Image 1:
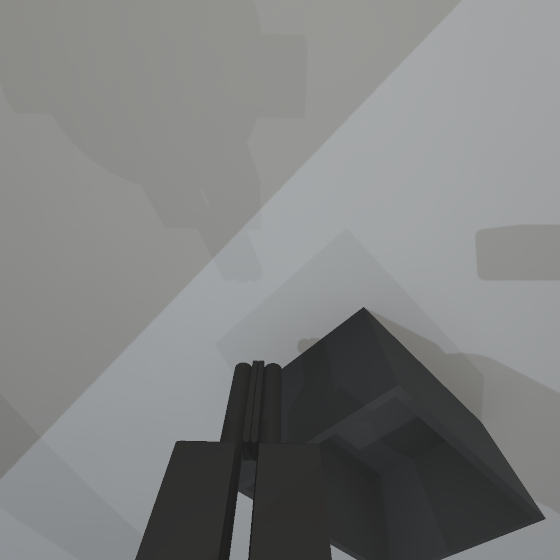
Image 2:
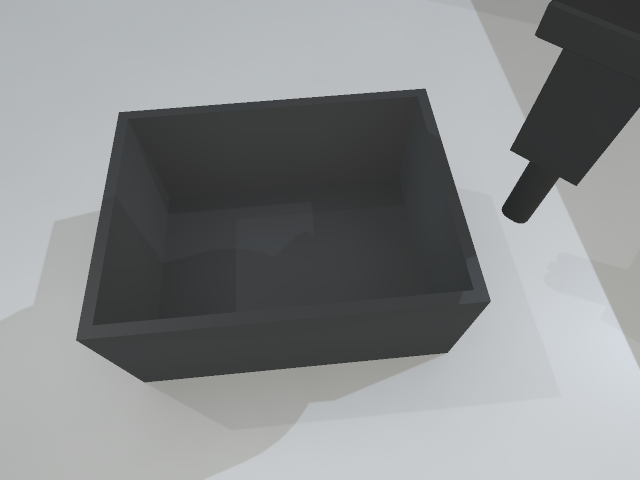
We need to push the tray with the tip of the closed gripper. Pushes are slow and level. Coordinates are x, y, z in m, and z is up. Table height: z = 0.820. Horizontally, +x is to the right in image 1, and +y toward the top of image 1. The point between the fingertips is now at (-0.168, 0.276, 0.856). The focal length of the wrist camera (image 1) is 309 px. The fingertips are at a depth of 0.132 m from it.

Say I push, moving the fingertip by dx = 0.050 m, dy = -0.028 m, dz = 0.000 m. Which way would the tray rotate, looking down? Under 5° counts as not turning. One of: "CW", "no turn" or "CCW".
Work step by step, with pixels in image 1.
The push goes from (258, 369) to (366, 416).
In image 1, it goes mostly right.
The center of mass is at (374, 439). Projected to the push's height, it's at (382, 466).
The push's line passes above the center of mass.
Pushing right, above the center of mass, turns it clockwise.
Answer: CW

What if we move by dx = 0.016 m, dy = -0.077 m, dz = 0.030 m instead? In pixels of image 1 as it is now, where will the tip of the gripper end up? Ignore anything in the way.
(293, 547)

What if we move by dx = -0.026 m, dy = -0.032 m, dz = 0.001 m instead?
(204, 421)

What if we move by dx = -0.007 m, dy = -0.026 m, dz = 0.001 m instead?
(244, 412)
